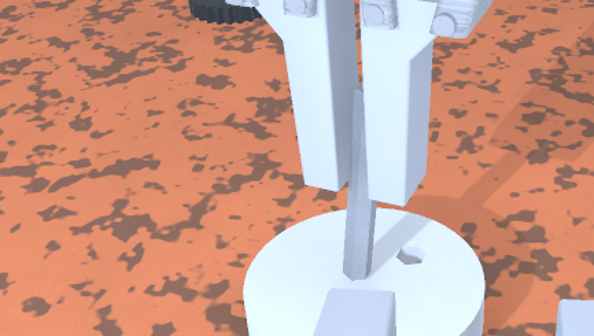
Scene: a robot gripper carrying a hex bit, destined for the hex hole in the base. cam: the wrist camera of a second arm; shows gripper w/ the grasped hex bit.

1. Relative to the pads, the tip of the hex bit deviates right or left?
left
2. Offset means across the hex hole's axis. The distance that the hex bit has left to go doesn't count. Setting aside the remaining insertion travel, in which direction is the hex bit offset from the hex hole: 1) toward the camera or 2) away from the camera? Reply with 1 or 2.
1
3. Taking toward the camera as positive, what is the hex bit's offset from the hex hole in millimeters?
7.0 mm
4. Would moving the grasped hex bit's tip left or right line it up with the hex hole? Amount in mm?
right, 14.9 mm
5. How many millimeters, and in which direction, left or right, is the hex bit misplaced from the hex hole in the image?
14.9 mm, left
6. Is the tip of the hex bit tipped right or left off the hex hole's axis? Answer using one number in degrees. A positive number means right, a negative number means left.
-6
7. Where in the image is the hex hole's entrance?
[411, 255]
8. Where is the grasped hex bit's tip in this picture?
[356, 273]
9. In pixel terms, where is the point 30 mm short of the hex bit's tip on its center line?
[363, 179]
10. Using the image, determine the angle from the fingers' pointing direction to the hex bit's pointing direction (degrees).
6°
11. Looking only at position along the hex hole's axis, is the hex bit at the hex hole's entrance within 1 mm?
yes
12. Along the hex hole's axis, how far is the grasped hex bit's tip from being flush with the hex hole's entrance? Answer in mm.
0.5 mm
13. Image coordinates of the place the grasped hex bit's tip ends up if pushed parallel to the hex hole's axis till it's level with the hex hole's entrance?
[356, 274]
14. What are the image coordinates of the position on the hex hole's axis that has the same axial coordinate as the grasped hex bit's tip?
[411, 254]
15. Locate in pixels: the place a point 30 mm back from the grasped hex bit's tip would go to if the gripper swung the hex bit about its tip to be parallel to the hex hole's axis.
[350, 181]
